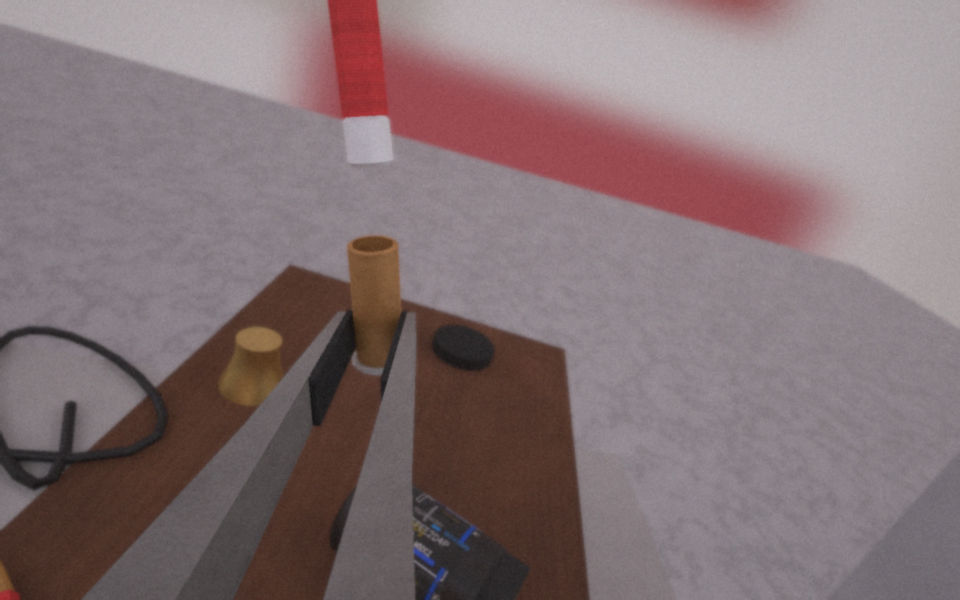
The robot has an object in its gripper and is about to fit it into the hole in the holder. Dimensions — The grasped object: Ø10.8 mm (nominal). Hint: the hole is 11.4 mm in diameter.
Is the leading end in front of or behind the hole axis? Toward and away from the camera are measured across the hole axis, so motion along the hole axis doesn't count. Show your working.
Leading end at [371, 165], hole at [372, 244]
Gap along the axis ≈ 24.9 mm
Pushed straight in, it lands at [377, 260]
Its miss has a component of 17.1 px toward the viewer
Scale that way ≈ 1.43 px/mm
Offset = 17.1 / 1.43 = 12.0 mm
Final answer: In front
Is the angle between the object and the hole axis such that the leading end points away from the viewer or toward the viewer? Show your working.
If it were straight, the object would be seen about 76° from end-on
It's seen about 85° from end-on
Its back end leans 85 - 76 = 9° away from the viewer, so its leading end points toward the viewer
Final answer: Toward
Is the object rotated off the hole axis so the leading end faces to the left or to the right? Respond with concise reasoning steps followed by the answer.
Leading end at [371, 165]
30 mm back along its center line: [355, 27]
If it were straight, that would be at [361, 25]
The difference has a component of 6.8 px to the left
At about 4.68 px/mm, that's 6.8 / 4.68 = 1.5 mm
Its back end leans asin(1.5 / 30) = 3° that way, so its leading end points to the right
Final answer: Right
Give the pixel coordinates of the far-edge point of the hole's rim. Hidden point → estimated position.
[372, 236]
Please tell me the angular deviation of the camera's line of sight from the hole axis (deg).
68°
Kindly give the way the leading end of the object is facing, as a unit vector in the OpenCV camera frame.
[0.05, 0.94, 0.33]
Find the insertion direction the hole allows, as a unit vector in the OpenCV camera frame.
[-0.03, 0.88, 0.46]
